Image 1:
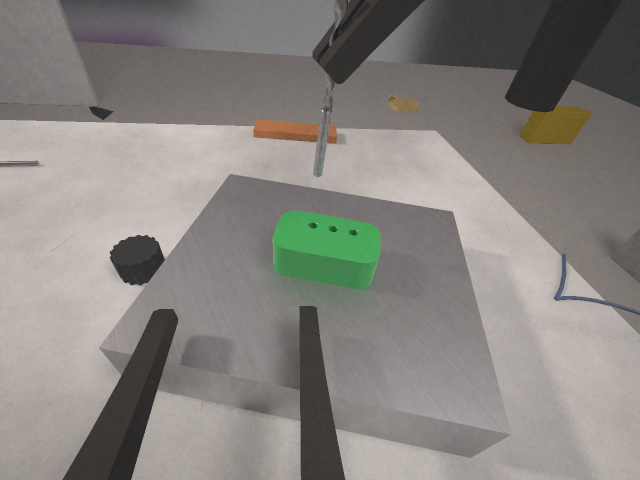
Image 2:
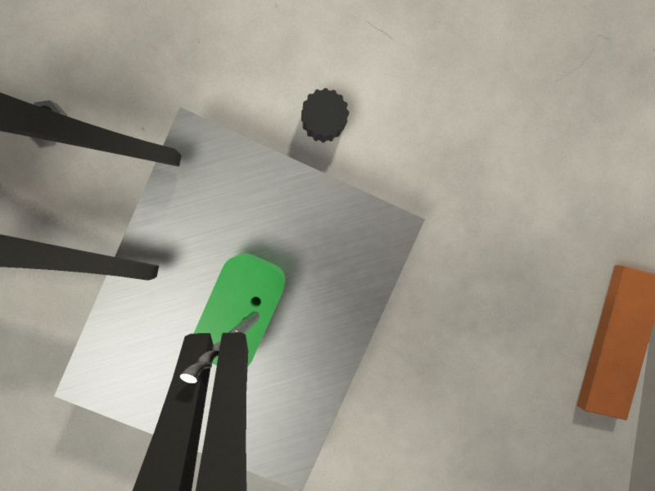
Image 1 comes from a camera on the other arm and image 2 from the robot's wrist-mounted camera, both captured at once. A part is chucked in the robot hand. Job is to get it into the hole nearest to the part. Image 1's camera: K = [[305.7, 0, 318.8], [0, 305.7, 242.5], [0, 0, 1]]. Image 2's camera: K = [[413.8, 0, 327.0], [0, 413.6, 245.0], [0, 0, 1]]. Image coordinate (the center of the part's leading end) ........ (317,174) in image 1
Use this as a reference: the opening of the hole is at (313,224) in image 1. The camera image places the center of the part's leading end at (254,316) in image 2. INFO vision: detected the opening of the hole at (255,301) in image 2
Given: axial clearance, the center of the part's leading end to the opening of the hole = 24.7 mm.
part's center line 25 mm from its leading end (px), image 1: (325,115)
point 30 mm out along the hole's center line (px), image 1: (319,165)
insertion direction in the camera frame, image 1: [-0.09, 0.73, 0.68]
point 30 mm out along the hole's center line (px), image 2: (246,318)
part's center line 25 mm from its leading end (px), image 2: (235,334)
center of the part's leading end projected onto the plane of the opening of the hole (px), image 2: (261,303)
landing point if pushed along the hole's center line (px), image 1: (313,221)
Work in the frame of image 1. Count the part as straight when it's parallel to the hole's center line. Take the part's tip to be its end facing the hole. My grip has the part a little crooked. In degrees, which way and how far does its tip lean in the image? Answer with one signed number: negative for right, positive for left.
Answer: 2°
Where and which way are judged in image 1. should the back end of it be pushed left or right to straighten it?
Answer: left
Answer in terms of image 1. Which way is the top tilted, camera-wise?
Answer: Toward the camera.
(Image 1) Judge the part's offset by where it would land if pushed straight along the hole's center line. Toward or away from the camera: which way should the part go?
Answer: Toward the camera
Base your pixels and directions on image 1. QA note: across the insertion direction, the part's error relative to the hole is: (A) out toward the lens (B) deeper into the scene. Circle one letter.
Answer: B
